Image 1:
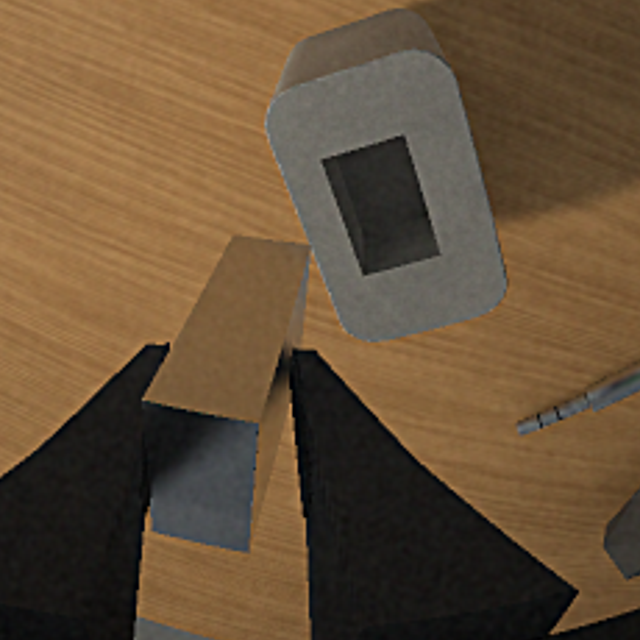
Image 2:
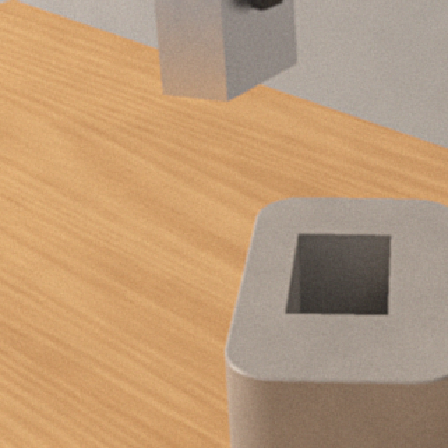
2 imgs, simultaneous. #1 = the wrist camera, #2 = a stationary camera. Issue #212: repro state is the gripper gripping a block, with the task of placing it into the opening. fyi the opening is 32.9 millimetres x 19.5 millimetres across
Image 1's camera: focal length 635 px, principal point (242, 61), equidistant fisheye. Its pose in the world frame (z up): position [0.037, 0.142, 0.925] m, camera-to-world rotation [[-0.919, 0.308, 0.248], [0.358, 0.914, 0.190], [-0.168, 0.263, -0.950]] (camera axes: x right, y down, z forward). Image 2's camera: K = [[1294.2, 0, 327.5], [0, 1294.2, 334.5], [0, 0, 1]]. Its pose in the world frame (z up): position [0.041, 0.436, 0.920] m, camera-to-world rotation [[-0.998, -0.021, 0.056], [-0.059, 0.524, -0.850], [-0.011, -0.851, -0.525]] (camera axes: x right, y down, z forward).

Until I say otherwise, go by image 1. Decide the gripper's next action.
Tilt the block's back end 3.3 degrees to the right and 3.8 degrees away from the viewer, pivoting on its tip. Turn it 22.7 degrees anticlockwise, as seen from its back end. Move the block 21.7 mm to the right. Then guide it straight in.
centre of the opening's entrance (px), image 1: (383, 209)
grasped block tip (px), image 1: (267, 304)
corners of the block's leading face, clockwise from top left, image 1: (233, 234), (311, 244), (299, 366), (228, 355)
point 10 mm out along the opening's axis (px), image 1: (384, 231)
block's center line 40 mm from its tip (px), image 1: (208, 462)
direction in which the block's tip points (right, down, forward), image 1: [0.22, -0.20, 0.95]
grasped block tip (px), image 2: (232, 78)
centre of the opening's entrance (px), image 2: (340, 272)
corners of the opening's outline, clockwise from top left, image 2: (298, 233), (391, 235), (388, 315), (284, 313)
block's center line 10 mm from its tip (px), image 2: (228, 25)
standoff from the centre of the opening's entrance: 37.4 mm
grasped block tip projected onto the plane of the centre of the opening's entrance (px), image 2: (241, 253)
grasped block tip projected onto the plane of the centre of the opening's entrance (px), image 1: (289, 208)
